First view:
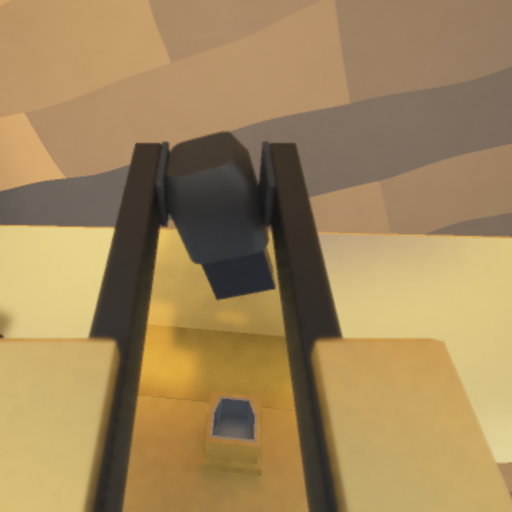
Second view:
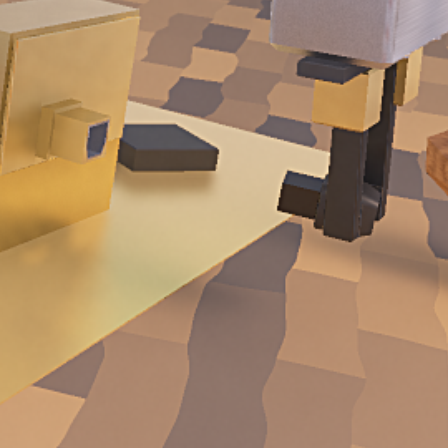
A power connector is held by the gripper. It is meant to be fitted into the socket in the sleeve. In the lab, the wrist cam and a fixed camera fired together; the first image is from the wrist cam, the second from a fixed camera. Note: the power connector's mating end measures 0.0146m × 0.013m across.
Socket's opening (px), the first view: (234, 417)
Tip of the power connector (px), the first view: (244, 275)
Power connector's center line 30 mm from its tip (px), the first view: (210, 180)
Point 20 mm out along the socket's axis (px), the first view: (236, 392)
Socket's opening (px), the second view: (96, 140)
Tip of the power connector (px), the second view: (281, 191)
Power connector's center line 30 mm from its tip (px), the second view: (357, 209)
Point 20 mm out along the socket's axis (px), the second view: (137, 152)
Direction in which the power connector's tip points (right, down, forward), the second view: [-0.94, -0.22, 0.25]
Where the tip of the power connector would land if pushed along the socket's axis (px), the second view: (97, 136)
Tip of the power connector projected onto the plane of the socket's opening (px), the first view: (233, 422)
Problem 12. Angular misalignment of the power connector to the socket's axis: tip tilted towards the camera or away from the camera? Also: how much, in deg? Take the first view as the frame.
Towards, 2°
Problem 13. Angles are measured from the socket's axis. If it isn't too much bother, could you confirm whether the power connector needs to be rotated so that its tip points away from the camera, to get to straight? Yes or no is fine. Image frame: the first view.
Yes
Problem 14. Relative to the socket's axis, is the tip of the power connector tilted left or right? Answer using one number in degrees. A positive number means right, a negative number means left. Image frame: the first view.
17
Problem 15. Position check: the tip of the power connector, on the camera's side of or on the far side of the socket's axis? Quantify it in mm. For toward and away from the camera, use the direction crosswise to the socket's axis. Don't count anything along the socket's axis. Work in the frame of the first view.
Camera's side, 1.6 mm
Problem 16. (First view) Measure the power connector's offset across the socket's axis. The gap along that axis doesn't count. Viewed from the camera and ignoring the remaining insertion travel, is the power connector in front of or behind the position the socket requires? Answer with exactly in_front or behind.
in_front
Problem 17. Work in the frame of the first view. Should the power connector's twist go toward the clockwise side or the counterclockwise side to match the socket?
clockwise
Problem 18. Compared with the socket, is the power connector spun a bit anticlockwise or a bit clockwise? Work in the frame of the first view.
anticlockwise
